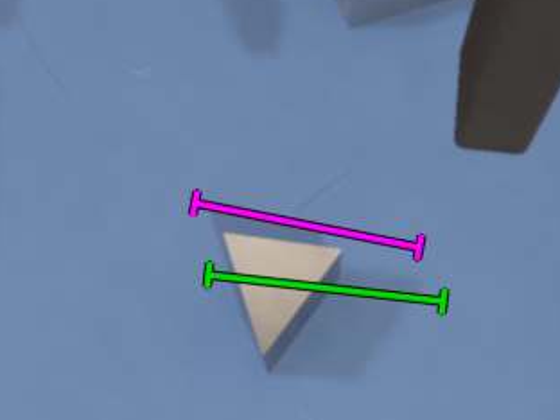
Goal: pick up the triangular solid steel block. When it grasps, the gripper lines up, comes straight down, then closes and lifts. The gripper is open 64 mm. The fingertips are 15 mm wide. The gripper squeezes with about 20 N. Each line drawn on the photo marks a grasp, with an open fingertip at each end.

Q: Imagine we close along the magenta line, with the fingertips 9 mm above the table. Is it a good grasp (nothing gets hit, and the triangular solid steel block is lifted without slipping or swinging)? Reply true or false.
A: false
